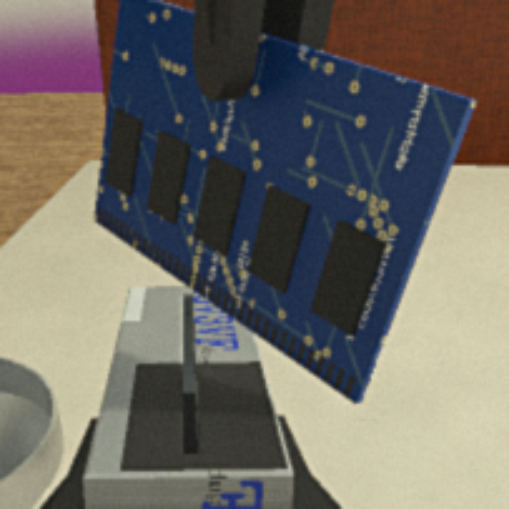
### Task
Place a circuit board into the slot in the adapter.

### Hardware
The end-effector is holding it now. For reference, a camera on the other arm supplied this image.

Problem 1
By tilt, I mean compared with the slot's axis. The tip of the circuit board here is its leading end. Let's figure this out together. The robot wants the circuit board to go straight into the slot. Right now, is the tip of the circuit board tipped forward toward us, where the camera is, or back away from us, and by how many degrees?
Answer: Back away from us, 8 degrees.
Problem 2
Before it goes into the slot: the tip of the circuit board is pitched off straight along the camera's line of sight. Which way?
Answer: Away from the lens
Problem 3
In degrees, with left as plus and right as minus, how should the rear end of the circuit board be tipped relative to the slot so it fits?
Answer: +11°
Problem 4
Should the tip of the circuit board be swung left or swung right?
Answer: It should be swung right.
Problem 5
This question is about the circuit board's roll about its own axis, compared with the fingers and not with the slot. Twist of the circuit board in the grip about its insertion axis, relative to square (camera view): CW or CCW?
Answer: CCW
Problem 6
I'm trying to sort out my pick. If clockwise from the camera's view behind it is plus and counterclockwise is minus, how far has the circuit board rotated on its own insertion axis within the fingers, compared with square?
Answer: -19°
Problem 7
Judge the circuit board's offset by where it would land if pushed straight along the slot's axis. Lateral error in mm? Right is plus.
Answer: 3.0 mm
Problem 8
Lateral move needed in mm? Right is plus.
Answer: -3.0 mm
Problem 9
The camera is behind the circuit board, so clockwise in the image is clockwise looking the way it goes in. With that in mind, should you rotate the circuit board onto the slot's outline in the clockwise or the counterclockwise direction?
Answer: Rotate it in the clockwise direction.
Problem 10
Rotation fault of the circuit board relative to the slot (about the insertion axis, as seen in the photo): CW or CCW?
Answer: CCW
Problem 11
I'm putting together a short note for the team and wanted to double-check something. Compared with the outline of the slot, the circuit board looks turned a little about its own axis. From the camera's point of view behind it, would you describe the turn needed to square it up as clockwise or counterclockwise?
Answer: Clockwise
